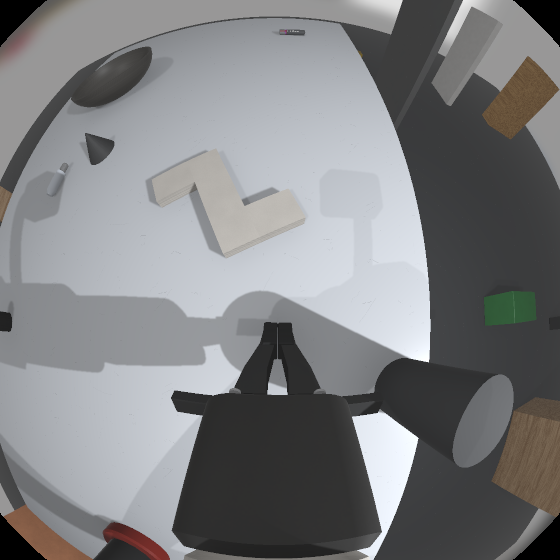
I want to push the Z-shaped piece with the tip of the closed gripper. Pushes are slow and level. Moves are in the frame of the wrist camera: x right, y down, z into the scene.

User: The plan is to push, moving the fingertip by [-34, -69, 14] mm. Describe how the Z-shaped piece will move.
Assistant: It slides along with almost no turn.
